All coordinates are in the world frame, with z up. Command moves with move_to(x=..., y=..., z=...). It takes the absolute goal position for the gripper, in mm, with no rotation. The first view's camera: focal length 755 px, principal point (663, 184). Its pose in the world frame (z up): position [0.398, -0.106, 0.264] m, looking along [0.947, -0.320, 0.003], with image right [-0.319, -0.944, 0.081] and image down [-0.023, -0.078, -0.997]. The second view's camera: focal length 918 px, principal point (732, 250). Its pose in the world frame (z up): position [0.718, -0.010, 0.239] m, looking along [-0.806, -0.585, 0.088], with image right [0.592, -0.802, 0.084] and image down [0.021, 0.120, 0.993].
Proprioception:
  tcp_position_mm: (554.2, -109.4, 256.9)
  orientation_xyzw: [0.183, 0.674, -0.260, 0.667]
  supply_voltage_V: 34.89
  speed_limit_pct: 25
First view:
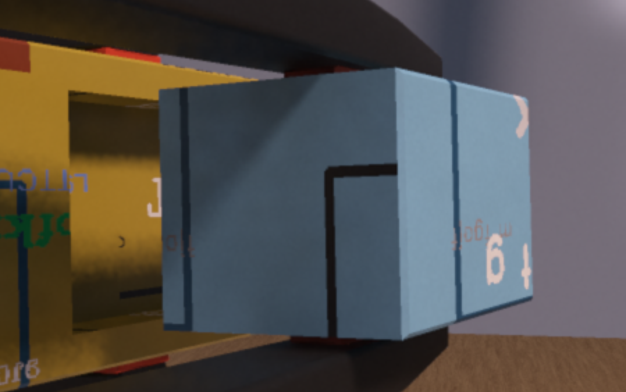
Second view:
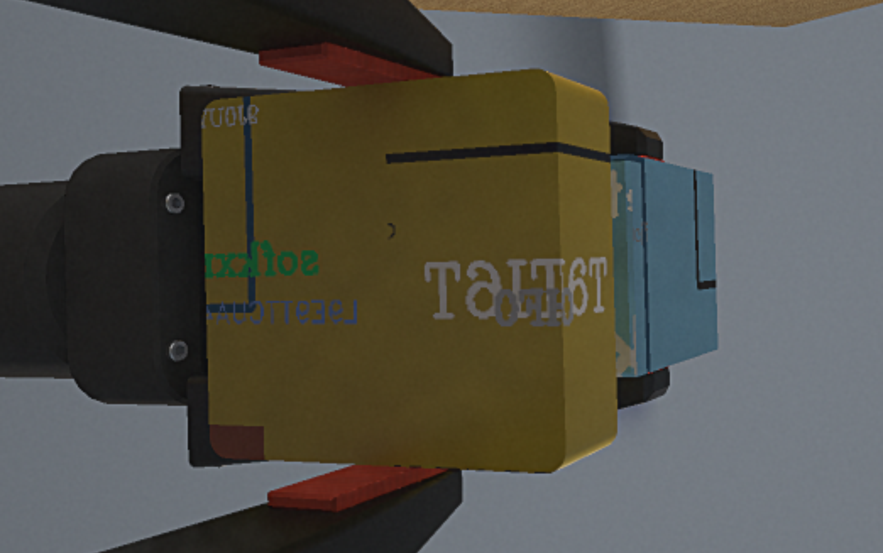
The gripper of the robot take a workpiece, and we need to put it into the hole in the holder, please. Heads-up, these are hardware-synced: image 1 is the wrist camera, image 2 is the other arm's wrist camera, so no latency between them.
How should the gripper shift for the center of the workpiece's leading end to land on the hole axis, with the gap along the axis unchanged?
move_to(x=554.2, y=-109.4, z=256.9)
